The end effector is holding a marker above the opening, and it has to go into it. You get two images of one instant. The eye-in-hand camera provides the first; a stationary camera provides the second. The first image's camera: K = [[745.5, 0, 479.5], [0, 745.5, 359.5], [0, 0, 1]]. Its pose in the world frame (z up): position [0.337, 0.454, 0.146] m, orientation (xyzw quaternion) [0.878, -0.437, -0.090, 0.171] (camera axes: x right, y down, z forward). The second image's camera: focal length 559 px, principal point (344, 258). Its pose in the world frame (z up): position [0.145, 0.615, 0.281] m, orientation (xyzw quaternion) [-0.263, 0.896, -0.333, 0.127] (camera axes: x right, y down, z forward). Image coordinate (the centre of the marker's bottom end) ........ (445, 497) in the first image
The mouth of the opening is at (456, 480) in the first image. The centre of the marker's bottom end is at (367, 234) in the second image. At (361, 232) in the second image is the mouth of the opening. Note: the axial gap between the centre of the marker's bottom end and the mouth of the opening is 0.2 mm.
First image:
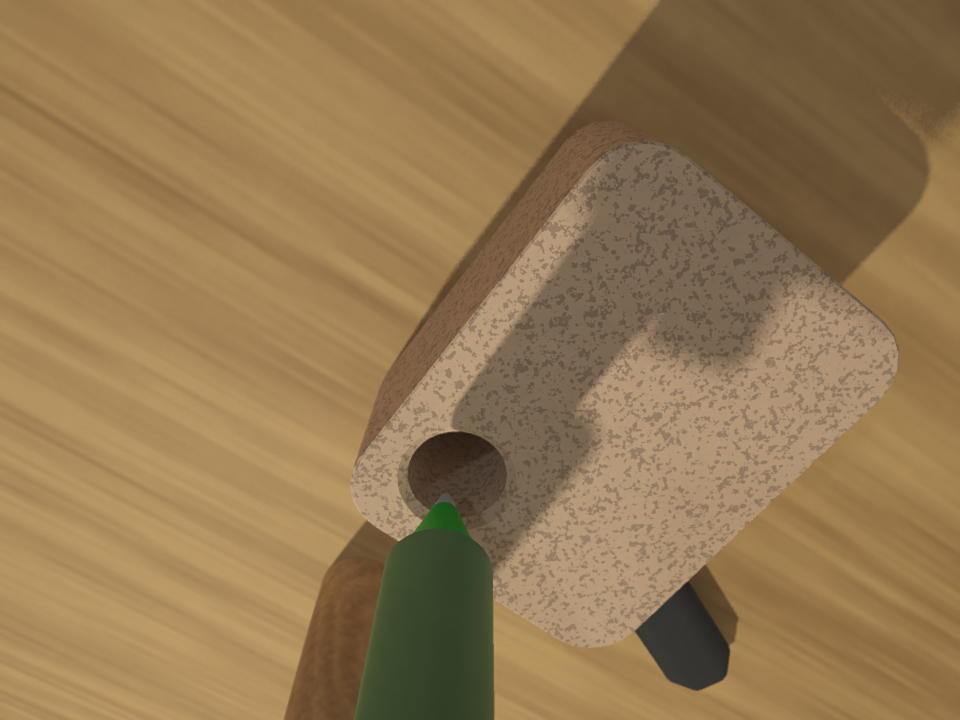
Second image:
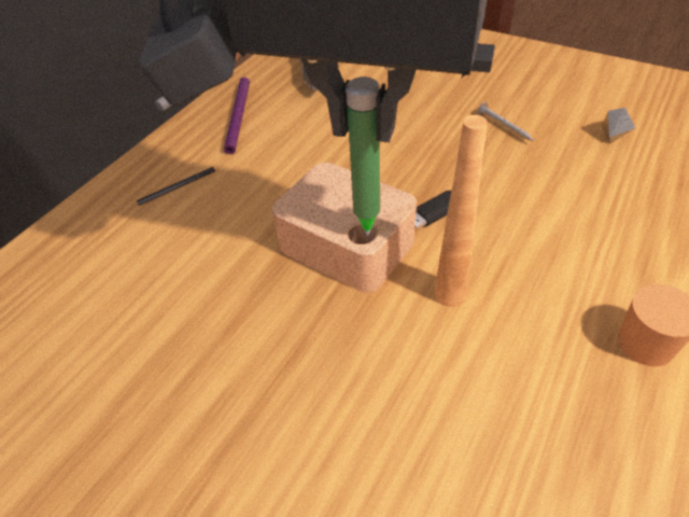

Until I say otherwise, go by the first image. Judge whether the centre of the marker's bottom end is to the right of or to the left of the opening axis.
left
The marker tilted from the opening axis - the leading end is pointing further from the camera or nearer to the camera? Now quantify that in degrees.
0.0°
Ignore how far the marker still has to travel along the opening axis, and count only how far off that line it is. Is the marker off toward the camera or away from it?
away
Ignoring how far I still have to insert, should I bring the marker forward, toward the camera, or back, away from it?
I should bring it forward.
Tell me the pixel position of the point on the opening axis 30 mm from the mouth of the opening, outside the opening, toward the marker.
(448, 599)
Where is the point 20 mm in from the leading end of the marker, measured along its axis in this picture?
(438, 571)
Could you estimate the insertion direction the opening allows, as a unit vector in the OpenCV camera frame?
[0.01, -0.38, 0.93]
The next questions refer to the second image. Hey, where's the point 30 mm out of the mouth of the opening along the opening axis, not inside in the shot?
(360, 195)
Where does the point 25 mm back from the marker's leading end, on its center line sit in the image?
(366, 203)
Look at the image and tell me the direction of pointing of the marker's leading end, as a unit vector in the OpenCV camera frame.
[0.05, 0.66, 0.75]
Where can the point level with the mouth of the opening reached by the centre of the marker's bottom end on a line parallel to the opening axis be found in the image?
(367, 234)
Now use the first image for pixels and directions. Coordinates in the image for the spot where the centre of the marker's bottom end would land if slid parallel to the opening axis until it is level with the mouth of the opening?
(445, 496)
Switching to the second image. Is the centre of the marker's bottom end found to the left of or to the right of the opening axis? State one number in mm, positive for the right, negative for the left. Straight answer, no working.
3
